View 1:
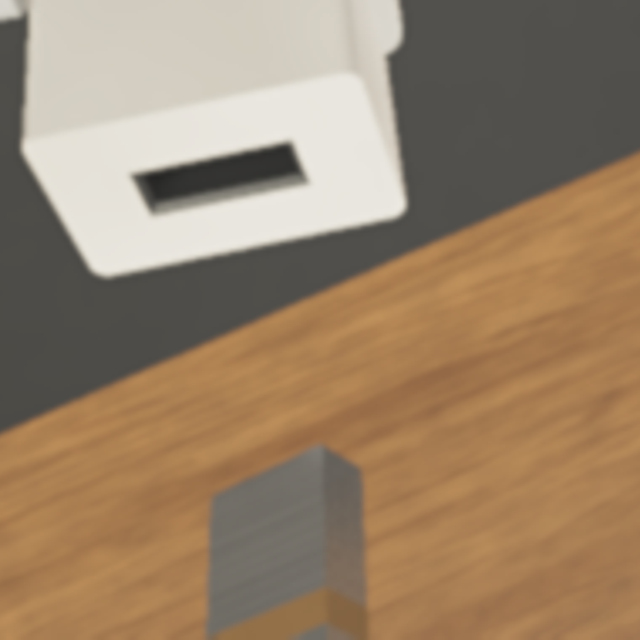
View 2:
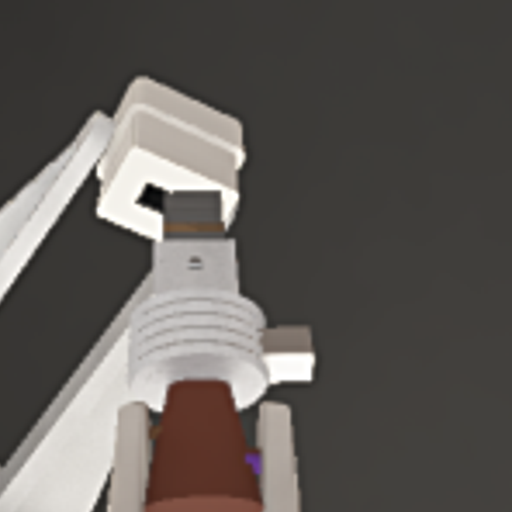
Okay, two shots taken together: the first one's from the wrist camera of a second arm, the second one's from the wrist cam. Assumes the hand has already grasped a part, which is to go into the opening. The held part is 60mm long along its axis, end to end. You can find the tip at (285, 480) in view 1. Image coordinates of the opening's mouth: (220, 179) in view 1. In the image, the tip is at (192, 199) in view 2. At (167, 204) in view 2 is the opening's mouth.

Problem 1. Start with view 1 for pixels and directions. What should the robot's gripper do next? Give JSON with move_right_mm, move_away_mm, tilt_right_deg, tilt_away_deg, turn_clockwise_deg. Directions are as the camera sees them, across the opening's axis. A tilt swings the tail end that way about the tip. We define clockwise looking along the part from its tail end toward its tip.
{"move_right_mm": -3.0, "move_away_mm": -10.9, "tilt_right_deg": 4, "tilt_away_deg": 2, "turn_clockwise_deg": 28}
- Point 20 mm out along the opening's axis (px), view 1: (234, 475)
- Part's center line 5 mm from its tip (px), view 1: (285, 558)
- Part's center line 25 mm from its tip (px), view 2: (196, 302)
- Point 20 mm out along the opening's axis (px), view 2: (164, 267)
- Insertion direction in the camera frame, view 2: [0.00, -0.52, 0.85]
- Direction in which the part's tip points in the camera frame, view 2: [-0.03, -0.58, 0.81]
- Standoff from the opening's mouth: 15.2 mm
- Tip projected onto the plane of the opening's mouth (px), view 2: (193, 154)
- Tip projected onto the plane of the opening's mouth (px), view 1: (271, 268)
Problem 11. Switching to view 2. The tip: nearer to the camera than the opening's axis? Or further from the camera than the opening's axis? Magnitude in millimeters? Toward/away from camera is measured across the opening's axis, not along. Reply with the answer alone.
Nearer, 10.5 mm
